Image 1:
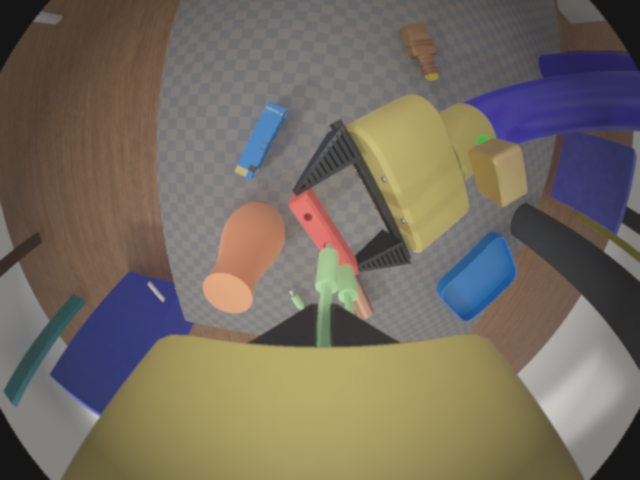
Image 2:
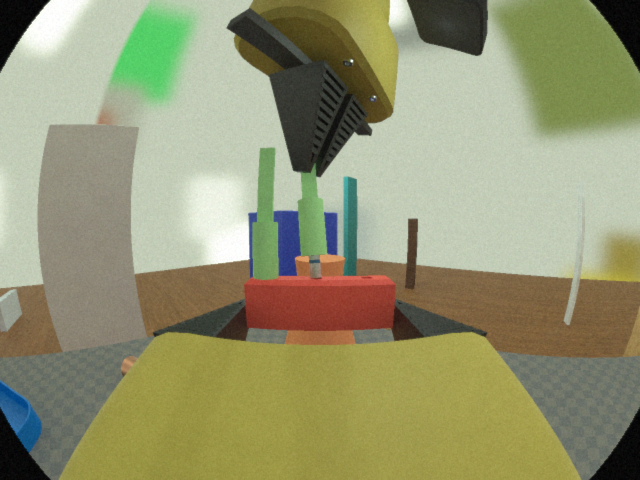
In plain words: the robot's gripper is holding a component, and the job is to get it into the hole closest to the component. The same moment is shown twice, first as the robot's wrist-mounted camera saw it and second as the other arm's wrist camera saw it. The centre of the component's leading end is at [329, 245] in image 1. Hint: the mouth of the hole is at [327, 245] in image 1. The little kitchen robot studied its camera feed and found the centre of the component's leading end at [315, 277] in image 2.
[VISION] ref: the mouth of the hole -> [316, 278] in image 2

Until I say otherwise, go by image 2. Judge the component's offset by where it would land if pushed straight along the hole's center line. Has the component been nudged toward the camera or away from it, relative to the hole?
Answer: Toward it
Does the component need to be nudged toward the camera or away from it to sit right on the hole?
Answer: Away from it
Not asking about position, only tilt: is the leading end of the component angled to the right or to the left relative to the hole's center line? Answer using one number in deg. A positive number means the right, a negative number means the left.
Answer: 4.2
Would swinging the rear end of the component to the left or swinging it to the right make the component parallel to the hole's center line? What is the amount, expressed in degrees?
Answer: 4.2 deg right
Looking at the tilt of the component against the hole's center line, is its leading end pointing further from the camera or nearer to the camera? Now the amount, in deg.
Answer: 6.7 deg nearer
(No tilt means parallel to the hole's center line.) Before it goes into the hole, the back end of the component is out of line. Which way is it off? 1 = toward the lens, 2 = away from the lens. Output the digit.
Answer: 2
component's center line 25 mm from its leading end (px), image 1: [327, 271]
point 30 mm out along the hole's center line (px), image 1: [328, 273]
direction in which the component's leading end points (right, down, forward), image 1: [0.07, -0.59, 0.80]
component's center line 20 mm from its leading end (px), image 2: [312, 235]
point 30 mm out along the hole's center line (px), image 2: [316, 214]
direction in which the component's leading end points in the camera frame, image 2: [0.07, 0.99, -0.09]
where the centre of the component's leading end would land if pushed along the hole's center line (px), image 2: [315, 278]
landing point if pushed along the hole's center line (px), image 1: [329, 245]
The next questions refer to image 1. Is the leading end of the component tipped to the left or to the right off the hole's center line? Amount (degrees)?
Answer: 3.8 deg right
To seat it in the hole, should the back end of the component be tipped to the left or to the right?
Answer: right
